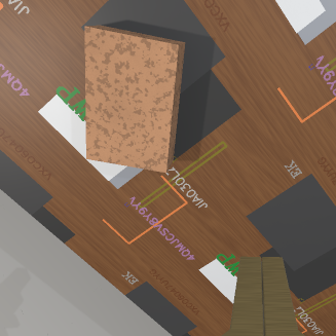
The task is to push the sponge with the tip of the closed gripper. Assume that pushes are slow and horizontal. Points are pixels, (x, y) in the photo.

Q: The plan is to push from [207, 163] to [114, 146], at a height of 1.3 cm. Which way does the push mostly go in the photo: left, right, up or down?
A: left

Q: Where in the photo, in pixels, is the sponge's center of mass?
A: [134, 102]

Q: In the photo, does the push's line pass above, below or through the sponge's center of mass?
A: Below it

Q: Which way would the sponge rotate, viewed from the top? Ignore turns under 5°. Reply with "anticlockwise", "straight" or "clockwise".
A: clockwise
